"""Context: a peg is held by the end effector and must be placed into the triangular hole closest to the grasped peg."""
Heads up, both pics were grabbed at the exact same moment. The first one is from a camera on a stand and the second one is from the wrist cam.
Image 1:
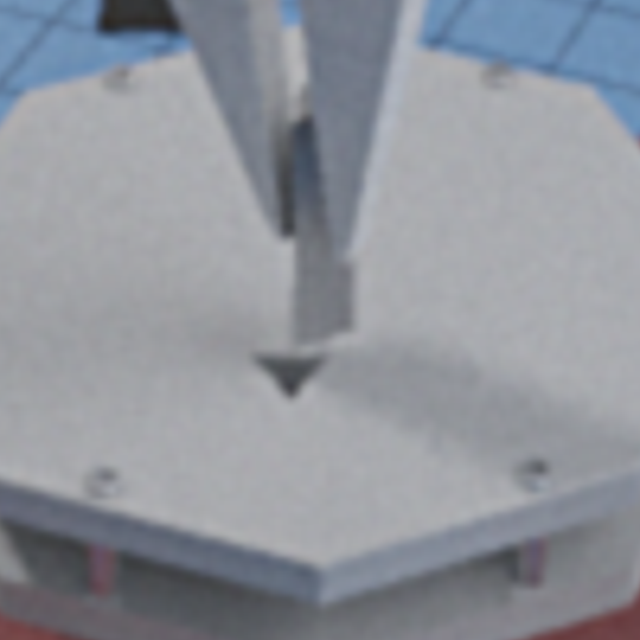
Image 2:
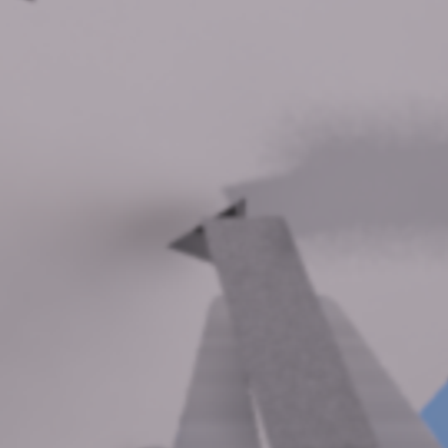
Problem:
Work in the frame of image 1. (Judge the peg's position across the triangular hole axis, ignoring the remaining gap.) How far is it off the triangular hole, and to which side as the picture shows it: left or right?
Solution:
3.3 mm to the right
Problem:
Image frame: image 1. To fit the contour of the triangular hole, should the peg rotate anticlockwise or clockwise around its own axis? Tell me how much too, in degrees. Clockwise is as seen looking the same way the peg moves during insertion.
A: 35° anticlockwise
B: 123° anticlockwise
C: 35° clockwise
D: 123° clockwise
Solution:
A
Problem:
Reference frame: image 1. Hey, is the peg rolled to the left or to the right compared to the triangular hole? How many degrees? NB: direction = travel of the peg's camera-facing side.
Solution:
35° left
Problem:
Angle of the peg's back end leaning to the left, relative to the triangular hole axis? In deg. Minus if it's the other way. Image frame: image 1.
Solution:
0
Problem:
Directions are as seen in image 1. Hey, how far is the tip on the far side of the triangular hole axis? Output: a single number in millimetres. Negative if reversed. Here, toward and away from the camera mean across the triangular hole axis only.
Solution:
2.5
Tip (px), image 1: x=314, y=332
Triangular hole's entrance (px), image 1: x=290, y=370
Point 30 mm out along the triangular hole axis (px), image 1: x=292, y=202
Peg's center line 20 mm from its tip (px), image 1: x=316, y=220
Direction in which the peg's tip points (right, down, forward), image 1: [-0.05, 0.87, 0.49]
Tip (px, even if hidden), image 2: x=239, y=234
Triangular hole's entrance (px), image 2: x=219, y=241
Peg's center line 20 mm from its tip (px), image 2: x=274, y=337
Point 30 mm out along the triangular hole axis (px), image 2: x=268, y=400
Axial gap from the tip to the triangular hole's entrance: 4.9 mm
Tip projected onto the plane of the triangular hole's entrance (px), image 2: x=232, y=213
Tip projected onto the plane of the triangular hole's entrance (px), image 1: x=314, y=359
